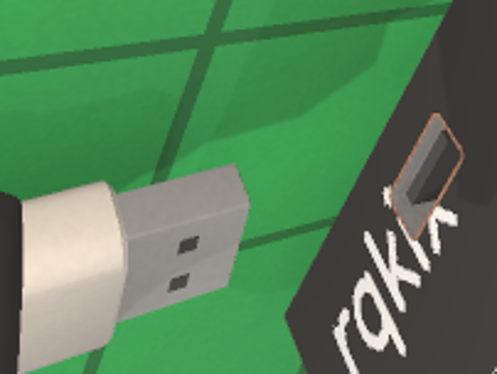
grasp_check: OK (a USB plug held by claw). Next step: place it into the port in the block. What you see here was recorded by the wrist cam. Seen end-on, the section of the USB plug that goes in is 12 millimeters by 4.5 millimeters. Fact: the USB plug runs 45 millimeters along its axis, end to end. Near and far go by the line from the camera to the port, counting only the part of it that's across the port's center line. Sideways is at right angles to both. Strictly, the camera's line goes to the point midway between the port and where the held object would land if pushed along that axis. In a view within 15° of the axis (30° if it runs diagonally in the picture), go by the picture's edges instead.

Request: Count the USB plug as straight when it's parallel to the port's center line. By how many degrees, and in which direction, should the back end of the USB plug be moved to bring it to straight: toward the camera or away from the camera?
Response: 8°, toward the camera
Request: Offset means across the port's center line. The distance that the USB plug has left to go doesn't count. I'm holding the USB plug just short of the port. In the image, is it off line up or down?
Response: down
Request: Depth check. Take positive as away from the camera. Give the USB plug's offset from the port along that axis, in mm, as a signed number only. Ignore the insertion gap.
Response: +4.8
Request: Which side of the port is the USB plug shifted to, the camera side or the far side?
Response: The far side, 4.8 mm.
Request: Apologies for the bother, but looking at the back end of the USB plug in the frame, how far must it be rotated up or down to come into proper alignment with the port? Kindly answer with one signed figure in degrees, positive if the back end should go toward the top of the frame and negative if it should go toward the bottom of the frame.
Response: +4°
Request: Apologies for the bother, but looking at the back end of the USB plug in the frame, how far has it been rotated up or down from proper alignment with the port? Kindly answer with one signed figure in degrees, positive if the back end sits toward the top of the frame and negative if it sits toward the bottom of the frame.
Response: -4°
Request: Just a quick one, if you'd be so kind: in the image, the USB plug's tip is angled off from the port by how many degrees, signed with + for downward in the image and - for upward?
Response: -4°
